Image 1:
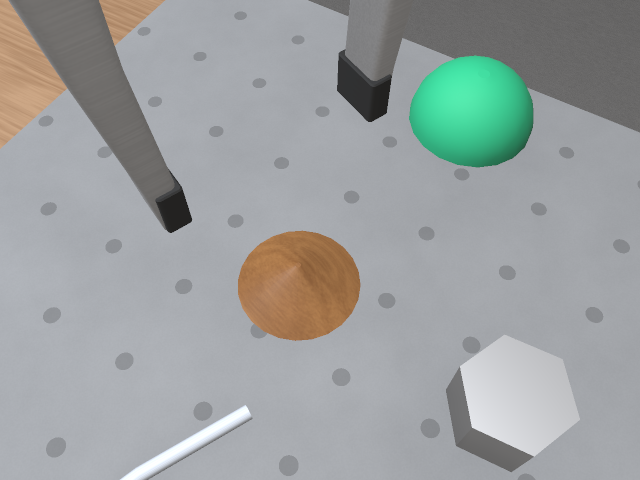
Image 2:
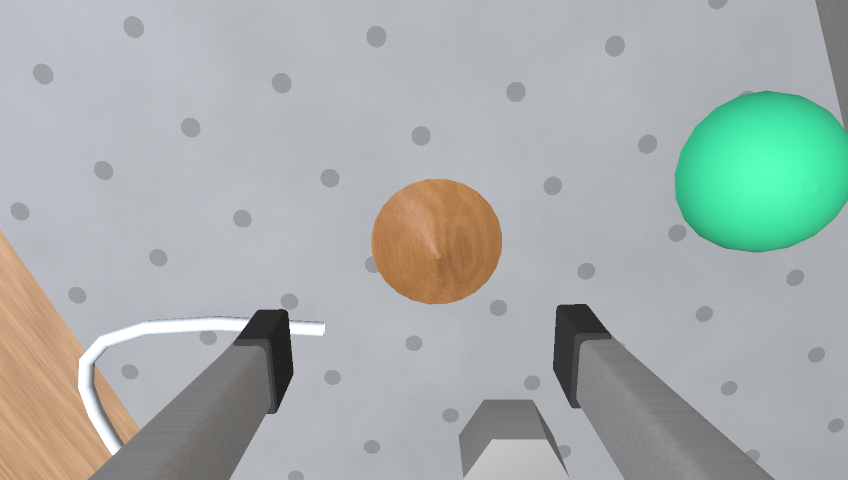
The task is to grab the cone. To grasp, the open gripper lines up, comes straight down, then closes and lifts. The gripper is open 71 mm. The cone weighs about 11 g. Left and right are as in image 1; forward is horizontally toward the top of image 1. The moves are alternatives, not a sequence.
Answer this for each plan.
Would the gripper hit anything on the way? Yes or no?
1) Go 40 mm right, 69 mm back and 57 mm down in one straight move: No
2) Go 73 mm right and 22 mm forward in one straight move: No
